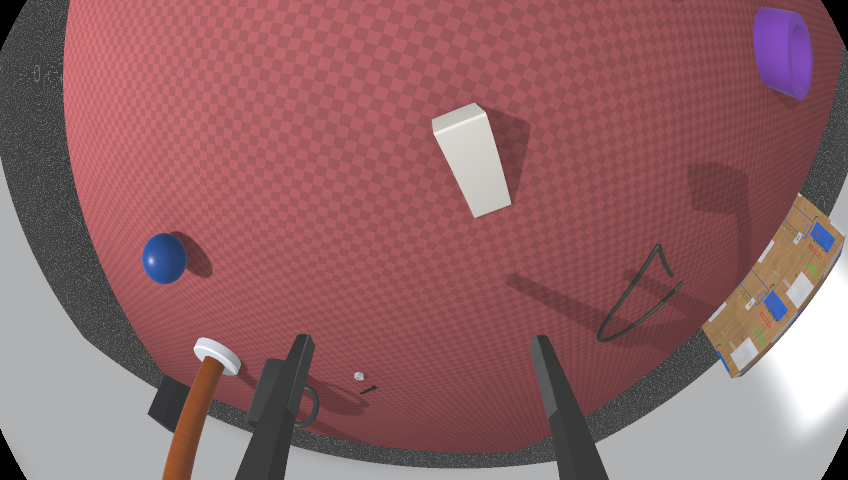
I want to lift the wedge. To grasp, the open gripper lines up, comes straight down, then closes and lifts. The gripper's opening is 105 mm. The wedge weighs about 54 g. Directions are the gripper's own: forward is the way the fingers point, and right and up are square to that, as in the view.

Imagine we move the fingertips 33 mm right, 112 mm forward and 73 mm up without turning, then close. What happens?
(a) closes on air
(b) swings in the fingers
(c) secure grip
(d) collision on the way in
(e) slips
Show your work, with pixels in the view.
Open fingertips: [392, 120] and [548, 128]
Their height above the table: 15 mm
Way in: clear.
The fingers overlap it by 24 mm from their tips.
Width at the pads: 35 mm
Once gripped, the pads press on it about 10° from head-on.
Weight: about 54 g
Center of mass: [471, 154], 26 mm horizontally from the middle of where it's gripped
The pads can hold that.
Answer: c

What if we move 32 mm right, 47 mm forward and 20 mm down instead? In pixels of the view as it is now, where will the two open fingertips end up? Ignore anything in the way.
[389, 299] and [550, 296]

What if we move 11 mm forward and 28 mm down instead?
[330, 351] and [513, 352]

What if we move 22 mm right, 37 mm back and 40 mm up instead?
[314, 368] and [642, 349]

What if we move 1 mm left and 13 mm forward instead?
[317, 319] and [524, 320]

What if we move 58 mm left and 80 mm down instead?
[271, 392] and [413, 407]

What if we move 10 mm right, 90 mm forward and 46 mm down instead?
[369, 281] and [500, 281]

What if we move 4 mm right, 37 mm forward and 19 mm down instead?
[341, 309] and [514, 309]

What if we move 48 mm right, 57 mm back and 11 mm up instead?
[408, 465] and [666, 415]
